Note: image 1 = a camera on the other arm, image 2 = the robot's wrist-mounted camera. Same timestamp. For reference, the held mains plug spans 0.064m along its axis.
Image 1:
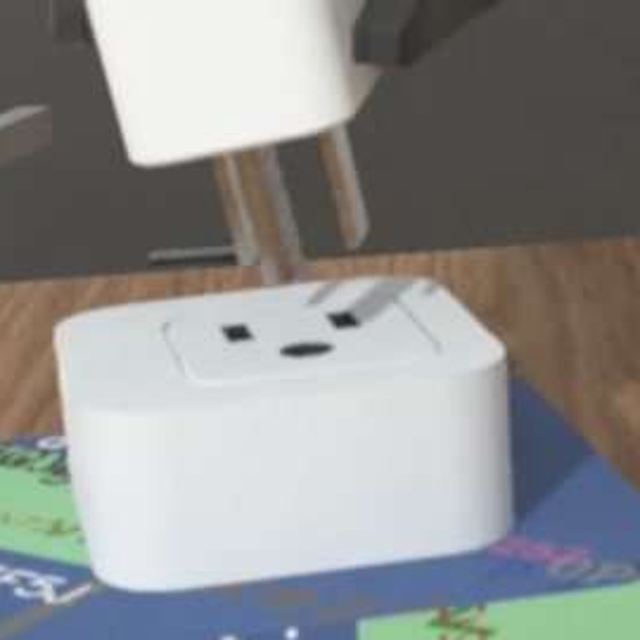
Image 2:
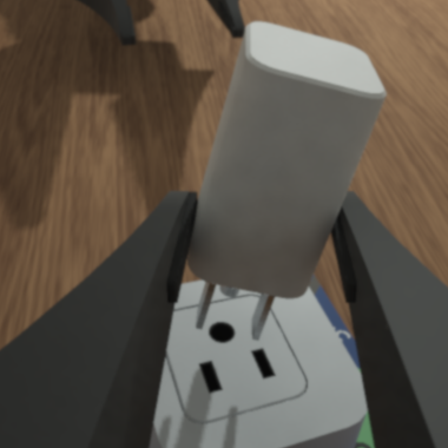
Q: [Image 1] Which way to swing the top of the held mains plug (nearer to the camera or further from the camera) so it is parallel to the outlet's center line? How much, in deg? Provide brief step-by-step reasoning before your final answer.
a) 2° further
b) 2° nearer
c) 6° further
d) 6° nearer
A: If it were straight, the held mains plug would be seen about 77° from end-on
It's seen about 75° from end-on
Its top leans 77 - 75 = 2° nearer to the camera, so its lower end points further from the camera
So: a
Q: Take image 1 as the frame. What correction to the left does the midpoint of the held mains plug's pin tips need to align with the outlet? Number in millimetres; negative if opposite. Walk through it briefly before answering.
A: Lower end at [297, 264], outlet at [297, 337]
Gap along the axis ≈ 9.6 mm
Pushed straight in, it lands at [303, 346]
Its miss has a component of 5.2 px to the right
Scale that way ≈ 8.7 px/mm
Offset = 5.2 / 8.7 = 0.6 mm
So: 0.6
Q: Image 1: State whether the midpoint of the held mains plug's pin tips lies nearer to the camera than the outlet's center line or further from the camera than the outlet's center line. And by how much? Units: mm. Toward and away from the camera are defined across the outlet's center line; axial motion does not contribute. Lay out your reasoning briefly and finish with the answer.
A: Image 1: lower end at [297, 264], outlet at [297, 337]
Image 2: lower end at [227, 308], outlet at [229, 351]
Let g be the gap along the axis, d the offset away from image 1's camera, and s the offset to the right in image 1
s ≈ 0.6 mm
In image 1 it looks 8.1 mm out along the axis: 0.97 g + 0.26 d = 8.1
In image 2 it looks 9.1 mm out along the axis: 0.63 g - 0.74 d - 0.23 s = 9.1
Solving: g = 9.5 mm, d = -4.4 mm
So: nearer, 4.4 mm
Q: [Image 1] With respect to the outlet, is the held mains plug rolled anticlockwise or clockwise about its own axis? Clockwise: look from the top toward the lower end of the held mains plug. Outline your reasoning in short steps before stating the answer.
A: Across its lower end, its midline runs from [237, 275] to [357, 253]
Matched to the outlet, that would run from [236, 282] to [357, 246]
So it's rolled about 21° clockwise
So: clockwise
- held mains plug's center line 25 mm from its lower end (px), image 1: [242, 49]
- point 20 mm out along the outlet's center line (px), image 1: [284, 166]
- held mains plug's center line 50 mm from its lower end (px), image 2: [291, 119]
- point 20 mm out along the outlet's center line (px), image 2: [238, 290]
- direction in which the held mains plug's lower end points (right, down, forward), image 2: [-0.27, 0.86, 0.43]
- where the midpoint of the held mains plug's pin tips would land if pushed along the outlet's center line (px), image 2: [224, 337]
